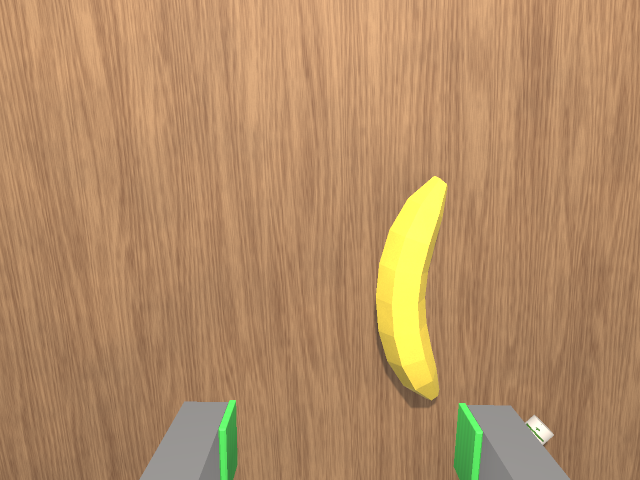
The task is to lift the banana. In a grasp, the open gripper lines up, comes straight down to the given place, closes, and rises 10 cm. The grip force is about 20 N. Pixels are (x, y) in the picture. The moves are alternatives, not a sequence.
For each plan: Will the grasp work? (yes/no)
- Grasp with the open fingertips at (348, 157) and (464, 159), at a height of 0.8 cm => no
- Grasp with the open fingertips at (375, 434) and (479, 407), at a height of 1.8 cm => no
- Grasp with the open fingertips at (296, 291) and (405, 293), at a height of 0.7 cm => no
